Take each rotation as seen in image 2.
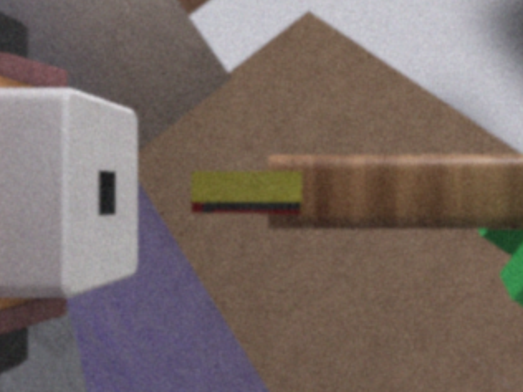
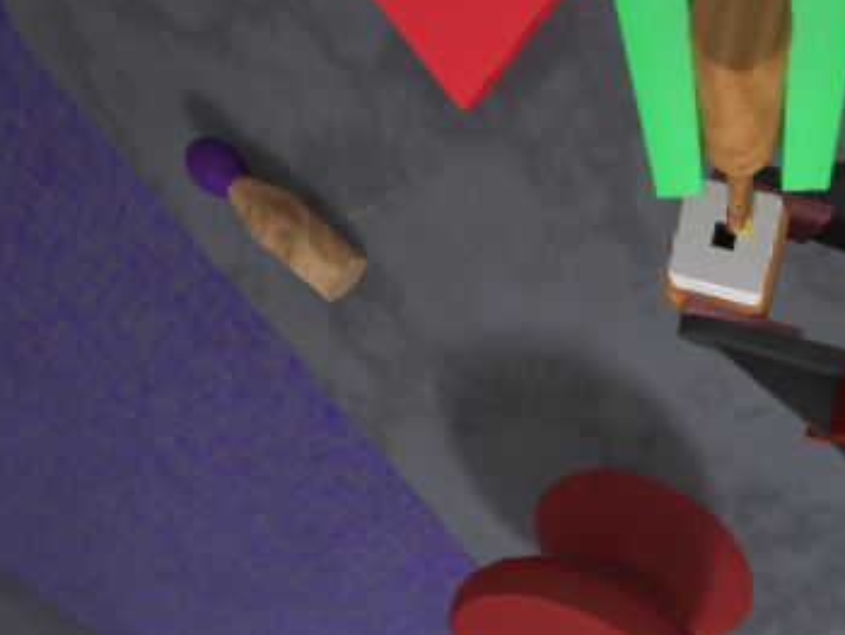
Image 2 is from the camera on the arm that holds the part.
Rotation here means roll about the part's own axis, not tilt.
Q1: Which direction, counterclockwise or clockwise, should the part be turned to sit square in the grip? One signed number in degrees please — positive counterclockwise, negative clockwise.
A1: 14.8
